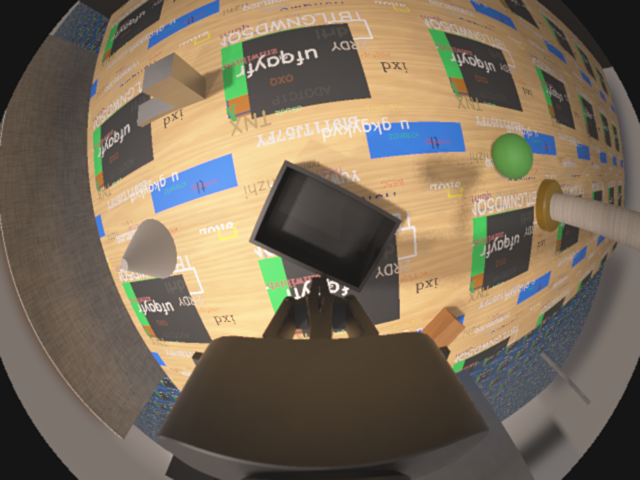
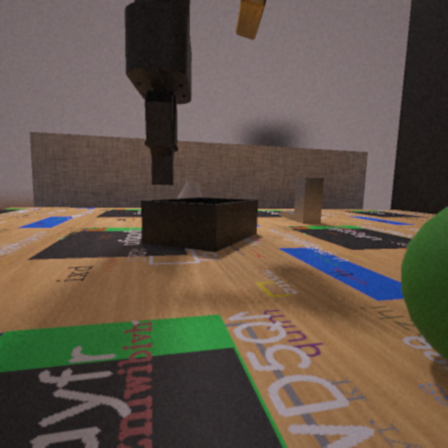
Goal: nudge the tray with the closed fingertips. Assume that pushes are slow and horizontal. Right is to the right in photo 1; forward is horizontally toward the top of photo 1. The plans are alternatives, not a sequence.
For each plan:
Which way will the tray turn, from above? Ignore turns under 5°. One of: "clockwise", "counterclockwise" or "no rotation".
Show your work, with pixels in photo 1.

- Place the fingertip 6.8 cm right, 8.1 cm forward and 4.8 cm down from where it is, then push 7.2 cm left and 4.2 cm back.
Center of mass: (324, 225)
Path: (387, 189) to (315, 230)
Looking along the push, its line passes 0.2 cm left of the center of mass.
The fingertip meets that side 33° from head-on, so it slides along it, and the force ends up left of the center of mass.
That turns it clockwise.
Answer: clockwise

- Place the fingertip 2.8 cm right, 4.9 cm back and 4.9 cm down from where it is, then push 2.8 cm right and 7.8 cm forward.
Center of mass: (324, 225)
Path: (343, 305) to (372, 239)
Looking along the push, its line passes 5.3 cm right of the center of mass.
Pushing on the right turns it counterclockwise.
Answer: counterclockwise

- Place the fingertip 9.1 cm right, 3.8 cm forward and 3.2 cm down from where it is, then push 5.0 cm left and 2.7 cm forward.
Center of mass: (324, 225)
Path: (410, 235) to (363, 206)
Looking along the push, its line passes 3.3 cm right of the center of mass.
Pushing on the right turns it counterclockwise.
Answer: counterclockwise

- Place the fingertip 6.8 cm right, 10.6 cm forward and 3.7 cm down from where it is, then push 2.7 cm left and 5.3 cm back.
Center of mass: (324, 225)
Path: (390, 163) to (362, 218)
Looking along the push, its line passes 2.9 cm left of the center of mass.
Pushing on the left turns it clockwise.
Answer: clockwise

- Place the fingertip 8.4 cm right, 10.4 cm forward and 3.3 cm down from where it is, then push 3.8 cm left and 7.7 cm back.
Center of mass: (324, 225)
Path: (407, 167) to (366, 245)
Looking along the push, its line passes 4.5 cm left of the center of mass.
Pushing on the left turns it clockwise.
Answer: clockwise
